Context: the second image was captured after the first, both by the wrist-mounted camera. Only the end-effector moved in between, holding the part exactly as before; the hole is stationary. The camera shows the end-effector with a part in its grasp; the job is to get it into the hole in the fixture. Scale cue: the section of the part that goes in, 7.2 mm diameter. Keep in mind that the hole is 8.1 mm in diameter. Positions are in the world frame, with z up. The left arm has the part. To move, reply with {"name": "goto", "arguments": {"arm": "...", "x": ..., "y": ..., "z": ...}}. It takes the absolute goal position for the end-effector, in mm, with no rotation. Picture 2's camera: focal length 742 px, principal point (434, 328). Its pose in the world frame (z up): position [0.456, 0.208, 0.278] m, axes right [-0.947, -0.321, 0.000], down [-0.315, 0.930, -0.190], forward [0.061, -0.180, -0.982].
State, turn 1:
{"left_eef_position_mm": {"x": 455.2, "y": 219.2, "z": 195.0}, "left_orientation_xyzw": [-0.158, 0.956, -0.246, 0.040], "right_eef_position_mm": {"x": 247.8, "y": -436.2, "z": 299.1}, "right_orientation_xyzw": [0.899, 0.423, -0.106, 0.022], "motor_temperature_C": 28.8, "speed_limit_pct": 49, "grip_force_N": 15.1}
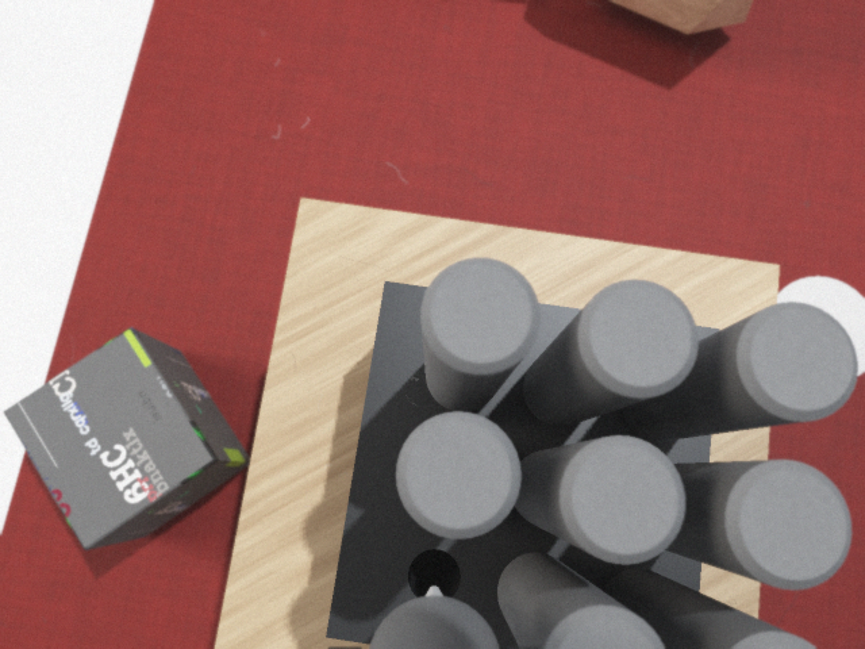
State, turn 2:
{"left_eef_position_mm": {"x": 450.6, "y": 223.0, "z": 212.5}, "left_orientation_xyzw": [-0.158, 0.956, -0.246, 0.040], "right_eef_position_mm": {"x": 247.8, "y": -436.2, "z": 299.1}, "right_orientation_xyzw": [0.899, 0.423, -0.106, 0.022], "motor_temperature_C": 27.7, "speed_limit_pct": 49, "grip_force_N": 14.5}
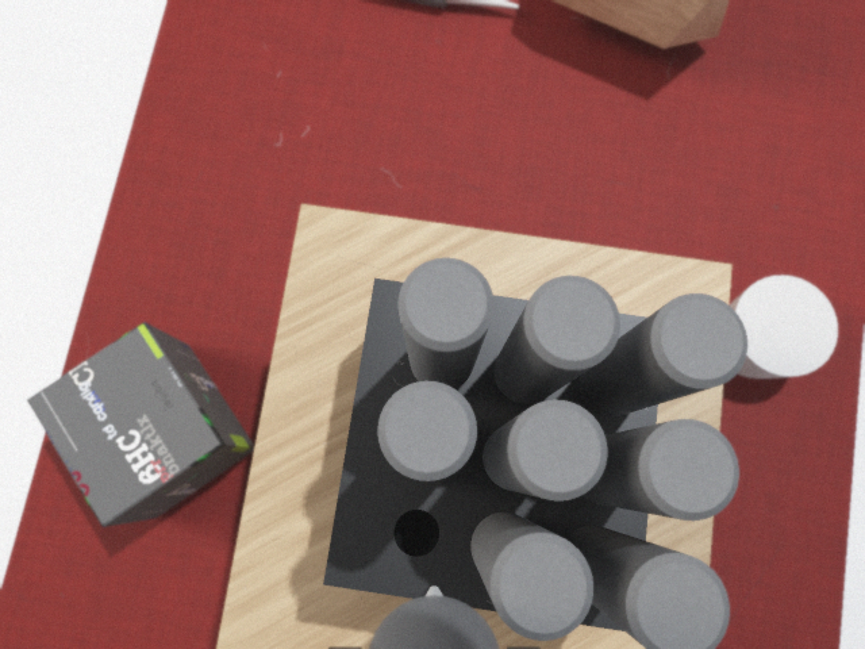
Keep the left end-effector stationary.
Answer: {"name": "goto", "arguments": {"arm": "left", "x": 450.6, "y": 223.0, "z": 212.5}}
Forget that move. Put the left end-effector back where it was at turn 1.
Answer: {"name": "goto", "arguments": {"arm": "left", "x": 455.2, "y": 219.2, "z": 195.0}}
